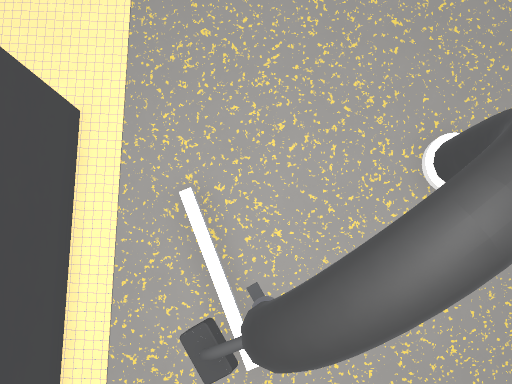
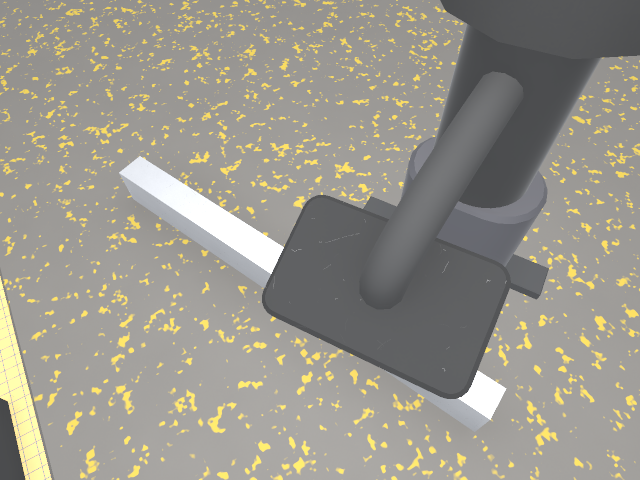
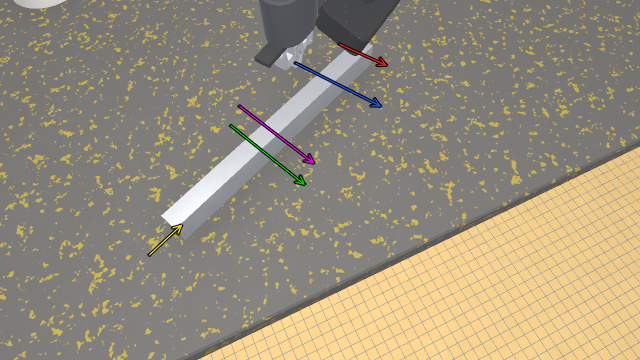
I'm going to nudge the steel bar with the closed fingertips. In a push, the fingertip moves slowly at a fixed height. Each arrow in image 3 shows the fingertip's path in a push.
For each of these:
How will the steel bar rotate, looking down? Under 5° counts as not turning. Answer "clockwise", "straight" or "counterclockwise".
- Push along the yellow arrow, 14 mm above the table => straight
